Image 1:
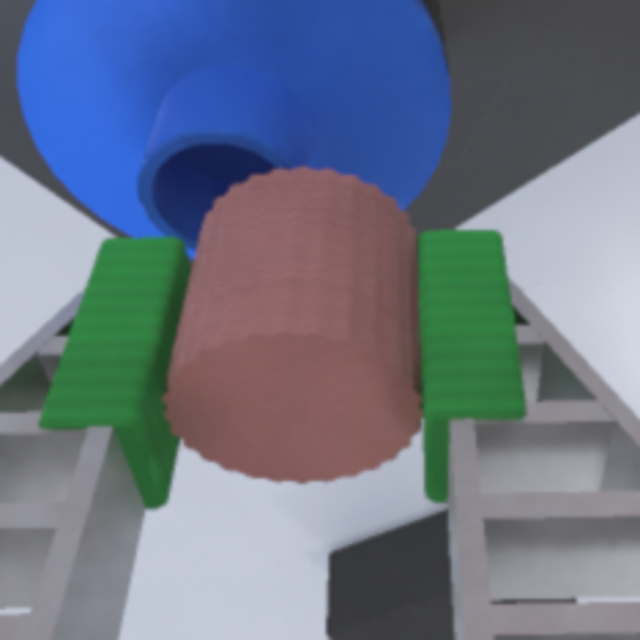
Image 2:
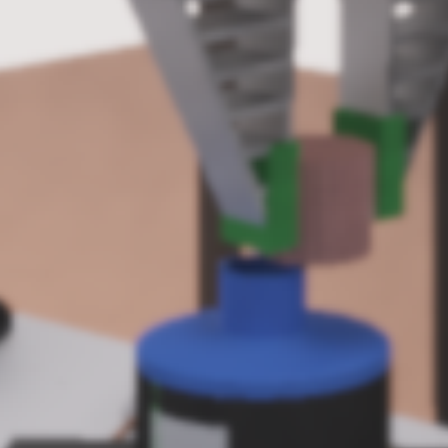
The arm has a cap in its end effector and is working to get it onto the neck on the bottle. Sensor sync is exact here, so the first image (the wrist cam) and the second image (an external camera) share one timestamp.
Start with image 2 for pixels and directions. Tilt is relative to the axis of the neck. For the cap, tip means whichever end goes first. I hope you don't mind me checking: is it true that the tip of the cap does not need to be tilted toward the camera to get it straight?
No
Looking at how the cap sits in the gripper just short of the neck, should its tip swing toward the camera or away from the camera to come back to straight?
Its tip should swing 2° toward the camera.
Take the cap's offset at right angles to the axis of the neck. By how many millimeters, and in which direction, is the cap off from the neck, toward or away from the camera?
2.7 mm away from the camera
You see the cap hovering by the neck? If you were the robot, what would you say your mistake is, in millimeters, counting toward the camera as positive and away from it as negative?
-2.7 mm
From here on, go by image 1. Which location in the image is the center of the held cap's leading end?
(309, 248)
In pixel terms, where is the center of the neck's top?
(221, 197)
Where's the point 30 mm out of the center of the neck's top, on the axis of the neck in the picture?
(173, 430)
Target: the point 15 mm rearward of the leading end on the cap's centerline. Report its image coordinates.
(299, 358)
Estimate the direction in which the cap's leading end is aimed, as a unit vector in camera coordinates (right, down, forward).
[-0.01, -0.63, 0.78]
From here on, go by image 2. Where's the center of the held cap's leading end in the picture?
(314, 248)
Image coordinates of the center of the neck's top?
(263, 264)
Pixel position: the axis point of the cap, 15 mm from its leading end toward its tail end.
(315, 178)
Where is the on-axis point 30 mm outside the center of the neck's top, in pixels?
(262, 120)
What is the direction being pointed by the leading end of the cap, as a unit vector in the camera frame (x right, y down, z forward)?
[-0.01, 1.00, 0.03]
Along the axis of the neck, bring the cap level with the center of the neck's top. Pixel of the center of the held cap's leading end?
(314, 260)
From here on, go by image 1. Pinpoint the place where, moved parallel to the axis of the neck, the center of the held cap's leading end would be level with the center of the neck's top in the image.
(311, 233)
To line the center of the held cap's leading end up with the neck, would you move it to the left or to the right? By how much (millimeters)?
10.5 mm left
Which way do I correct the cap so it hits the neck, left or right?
left
